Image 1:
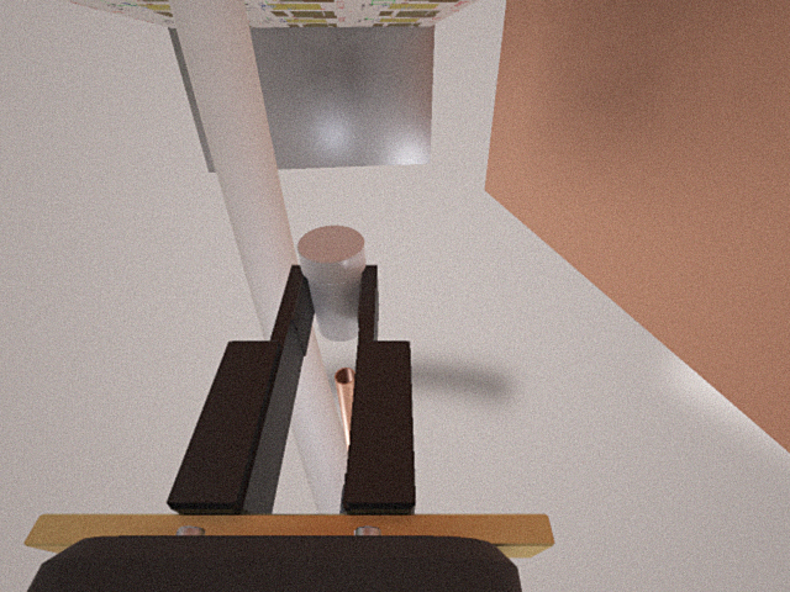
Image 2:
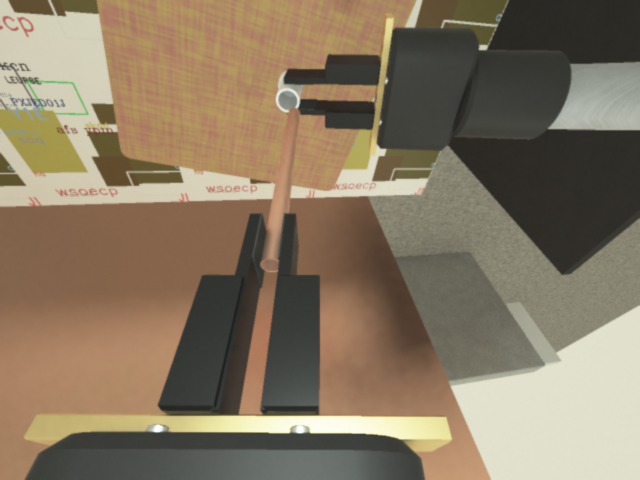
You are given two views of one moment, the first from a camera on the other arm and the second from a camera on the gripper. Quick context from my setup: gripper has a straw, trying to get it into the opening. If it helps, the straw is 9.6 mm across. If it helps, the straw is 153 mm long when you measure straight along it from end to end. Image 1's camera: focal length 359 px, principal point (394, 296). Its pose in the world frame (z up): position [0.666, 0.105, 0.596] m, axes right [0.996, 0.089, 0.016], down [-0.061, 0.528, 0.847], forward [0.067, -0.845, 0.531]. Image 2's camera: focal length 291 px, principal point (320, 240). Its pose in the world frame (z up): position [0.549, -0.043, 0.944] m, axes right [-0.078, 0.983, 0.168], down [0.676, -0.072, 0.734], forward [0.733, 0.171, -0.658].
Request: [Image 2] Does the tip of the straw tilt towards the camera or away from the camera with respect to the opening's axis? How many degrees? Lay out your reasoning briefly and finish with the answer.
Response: If it were straight, the straw would be seen about 24° from end-on
It's seen about 24° from end-on
Its rear end leans 24 - 24 = 0°
=> 0°
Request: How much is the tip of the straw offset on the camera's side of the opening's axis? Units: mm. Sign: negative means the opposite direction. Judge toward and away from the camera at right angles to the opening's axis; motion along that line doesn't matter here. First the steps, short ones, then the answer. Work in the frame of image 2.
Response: Image 2: tip at (294, 113), opening at (287, 100)
Image 1: tip at (345, 375), opening at (342, 323)
Let g be the gap along the axis, d the offset away from image 2's camera, and s the offset to the right in image 2
s ≈ 7.0 mm
In image 2 it looks 7.8 mm out along the axis: 0.38 g + 0.92 d - 0.03 s = 7.8
In image 1 it looks 23.8 mm out along the axis: 0.7 g - 0.03 d + 0.72 s = 23.8
Solving: g = 26.7 mm, d = -2.3 mm
=> +2.3
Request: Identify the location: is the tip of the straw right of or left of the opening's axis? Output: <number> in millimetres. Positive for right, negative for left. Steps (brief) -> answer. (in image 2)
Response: Tip at (294, 113), opening at (287, 100)
Gap along the axis ≈ 26.8 mm
Pushed straight in, it lands at (296, 99)
Its miss has a component of 8.2 px right
Scale that way ≈ 1.18 px/mm
Offset = 8.2 / 1.18 = 6.9 mm
=> +6.9
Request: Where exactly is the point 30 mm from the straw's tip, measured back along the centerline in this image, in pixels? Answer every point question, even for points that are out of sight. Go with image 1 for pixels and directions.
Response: (350, 410)
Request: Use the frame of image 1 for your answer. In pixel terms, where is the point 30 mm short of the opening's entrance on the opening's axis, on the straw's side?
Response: (348, 366)
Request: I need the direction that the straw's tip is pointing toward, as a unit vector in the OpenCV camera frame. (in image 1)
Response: [0.01, -0.74, -0.67]
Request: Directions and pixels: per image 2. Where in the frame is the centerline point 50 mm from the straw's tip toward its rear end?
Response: (289, 145)
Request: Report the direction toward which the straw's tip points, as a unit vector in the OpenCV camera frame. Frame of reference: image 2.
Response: [0.01, -0.73, 0.68]
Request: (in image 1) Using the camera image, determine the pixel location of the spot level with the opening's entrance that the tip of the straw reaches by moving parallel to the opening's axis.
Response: (338, 336)
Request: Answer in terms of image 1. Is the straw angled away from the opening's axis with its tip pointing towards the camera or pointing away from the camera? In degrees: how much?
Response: 0°
